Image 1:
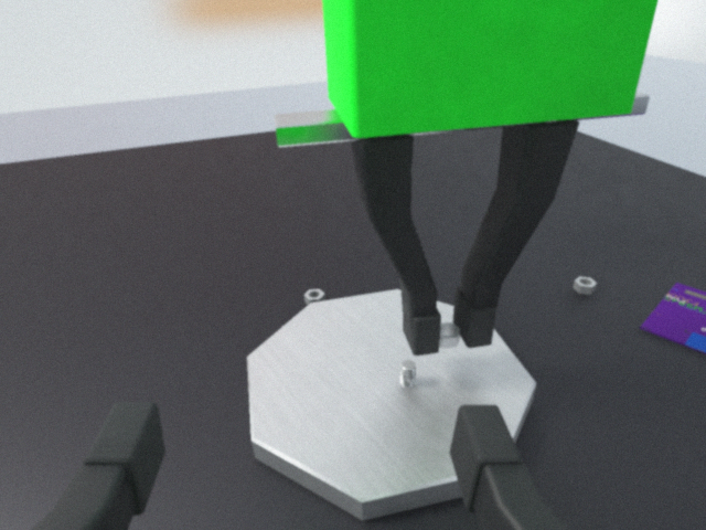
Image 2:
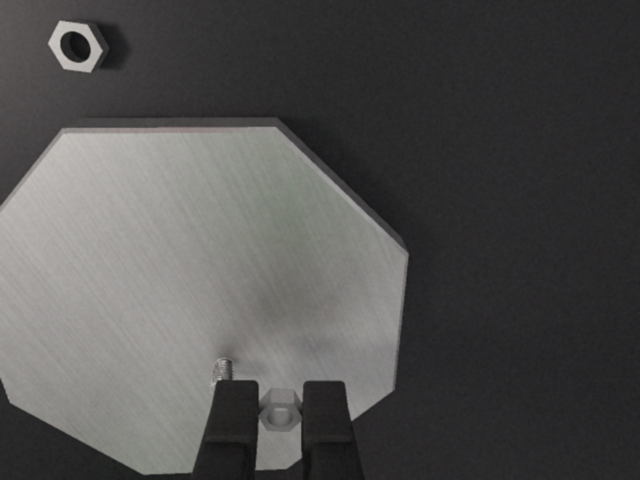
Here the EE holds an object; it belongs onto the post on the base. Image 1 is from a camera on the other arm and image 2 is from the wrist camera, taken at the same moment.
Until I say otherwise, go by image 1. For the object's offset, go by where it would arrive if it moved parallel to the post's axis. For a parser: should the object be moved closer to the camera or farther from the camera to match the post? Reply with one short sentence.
It should be moved closer to the camera.
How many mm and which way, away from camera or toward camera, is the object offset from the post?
8.0 mm away from the camera.
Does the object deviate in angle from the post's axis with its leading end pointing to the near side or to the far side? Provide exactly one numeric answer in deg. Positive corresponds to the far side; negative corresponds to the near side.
0
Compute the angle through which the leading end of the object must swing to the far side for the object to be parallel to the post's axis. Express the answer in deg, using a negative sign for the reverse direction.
0
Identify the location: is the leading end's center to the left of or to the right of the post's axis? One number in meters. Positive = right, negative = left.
0.0141
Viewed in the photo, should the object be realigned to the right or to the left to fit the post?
Left
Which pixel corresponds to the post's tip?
(408, 364)
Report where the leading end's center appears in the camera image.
(446, 340)
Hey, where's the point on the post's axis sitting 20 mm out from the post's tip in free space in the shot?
(409, 323)
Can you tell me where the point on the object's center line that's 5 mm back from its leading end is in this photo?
(446, 330)
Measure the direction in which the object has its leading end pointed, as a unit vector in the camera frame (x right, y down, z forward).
[0.04, 0.86, 0.50]
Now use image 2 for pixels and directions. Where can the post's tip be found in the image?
(220, 390)
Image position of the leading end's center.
(280, 401)
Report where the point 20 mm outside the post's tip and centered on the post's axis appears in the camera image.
(209, 454)
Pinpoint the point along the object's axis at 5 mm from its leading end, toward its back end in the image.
(280, 417)
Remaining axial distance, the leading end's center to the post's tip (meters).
0.0067 m
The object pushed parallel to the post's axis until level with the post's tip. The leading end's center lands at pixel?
(281, 382)
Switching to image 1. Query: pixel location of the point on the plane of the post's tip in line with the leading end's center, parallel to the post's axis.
(445, 353)
